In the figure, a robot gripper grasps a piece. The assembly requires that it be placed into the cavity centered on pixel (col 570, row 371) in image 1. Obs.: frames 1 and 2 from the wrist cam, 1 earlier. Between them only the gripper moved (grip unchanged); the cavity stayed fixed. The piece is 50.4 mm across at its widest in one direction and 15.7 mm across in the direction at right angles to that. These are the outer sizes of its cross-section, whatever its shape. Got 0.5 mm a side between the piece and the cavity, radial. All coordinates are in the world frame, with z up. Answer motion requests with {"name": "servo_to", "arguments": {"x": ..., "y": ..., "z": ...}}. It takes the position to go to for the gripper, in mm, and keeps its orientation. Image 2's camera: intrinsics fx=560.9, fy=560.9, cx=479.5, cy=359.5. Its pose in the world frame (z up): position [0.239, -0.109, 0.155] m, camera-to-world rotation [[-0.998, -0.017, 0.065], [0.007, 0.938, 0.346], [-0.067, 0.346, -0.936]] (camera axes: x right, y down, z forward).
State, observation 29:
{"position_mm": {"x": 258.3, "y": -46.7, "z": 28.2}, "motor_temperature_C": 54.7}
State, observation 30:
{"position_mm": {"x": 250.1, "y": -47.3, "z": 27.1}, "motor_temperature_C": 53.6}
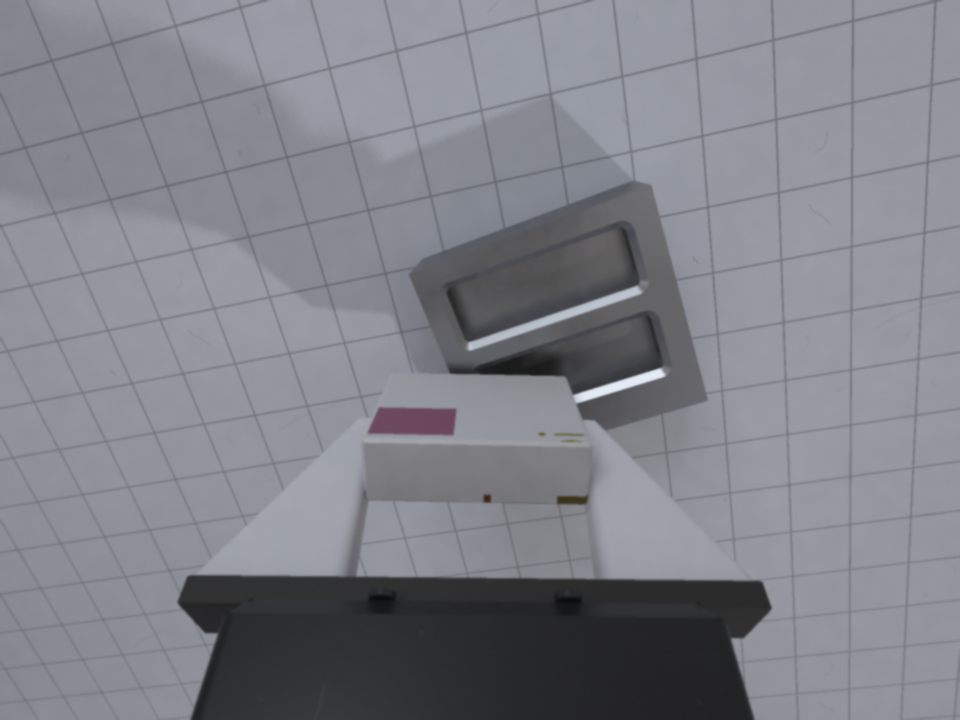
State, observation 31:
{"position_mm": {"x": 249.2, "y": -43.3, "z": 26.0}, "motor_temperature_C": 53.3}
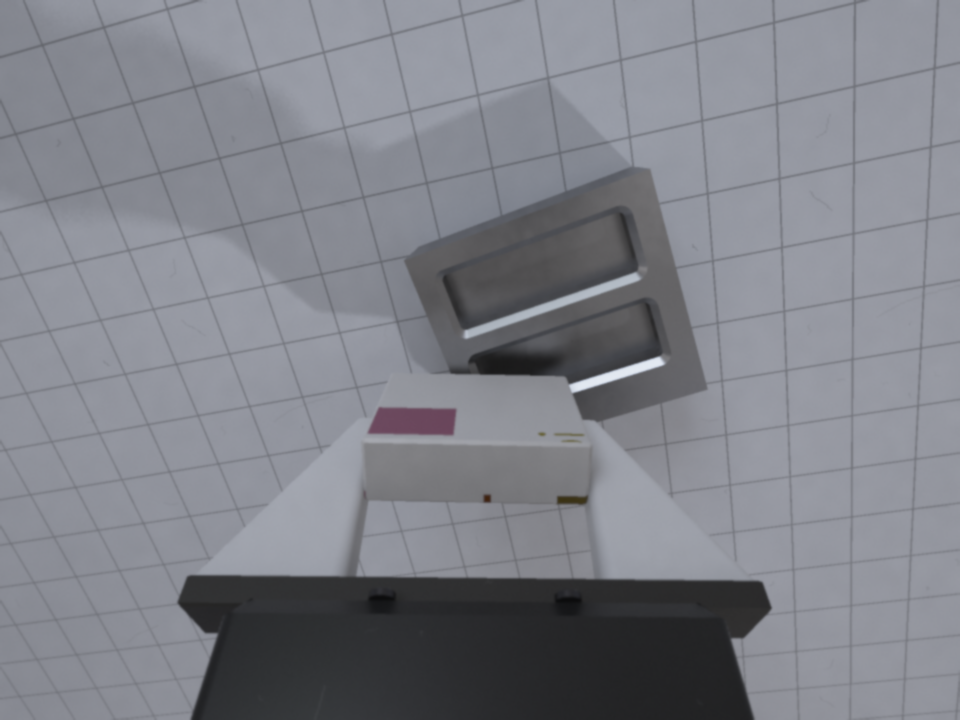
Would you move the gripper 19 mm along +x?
{"name": "servo_to", "arguments": {"x": 268.2, "y": -43.3, "z": 26.0}}
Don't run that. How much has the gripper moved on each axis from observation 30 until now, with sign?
{"x": -0.9, "y": 4.0, "z": -1.1}
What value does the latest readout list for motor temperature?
53.3 C
